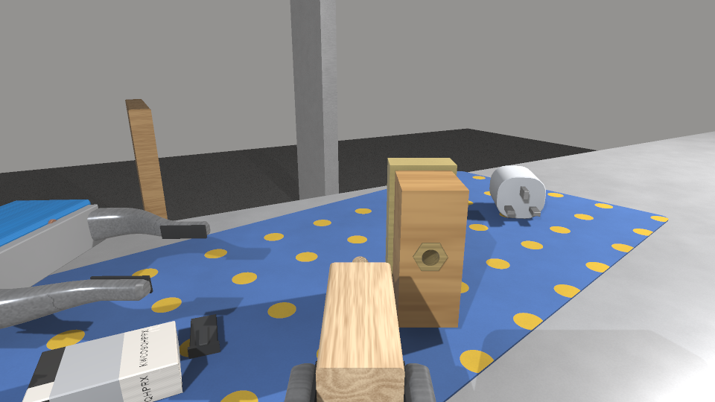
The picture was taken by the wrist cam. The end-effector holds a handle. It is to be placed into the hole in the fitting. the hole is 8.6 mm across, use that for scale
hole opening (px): [430, 257]
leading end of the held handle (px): [360, 263]
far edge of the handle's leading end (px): [361, 270]
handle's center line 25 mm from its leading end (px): [360, 293]
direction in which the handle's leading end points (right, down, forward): [0.00, -0.32, 0.95]
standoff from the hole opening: 7.0 mm
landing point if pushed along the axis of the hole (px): [360, 256]
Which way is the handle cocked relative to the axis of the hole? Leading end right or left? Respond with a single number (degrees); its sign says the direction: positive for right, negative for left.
0
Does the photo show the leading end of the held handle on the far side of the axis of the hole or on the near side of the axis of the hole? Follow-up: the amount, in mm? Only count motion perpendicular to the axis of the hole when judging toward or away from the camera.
7.0 mm to the near side
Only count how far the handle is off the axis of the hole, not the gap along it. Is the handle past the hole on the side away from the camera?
No
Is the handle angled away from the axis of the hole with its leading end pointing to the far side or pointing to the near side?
near side
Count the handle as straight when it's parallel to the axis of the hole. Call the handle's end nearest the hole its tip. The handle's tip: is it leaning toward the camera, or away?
toward
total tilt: 2 deg
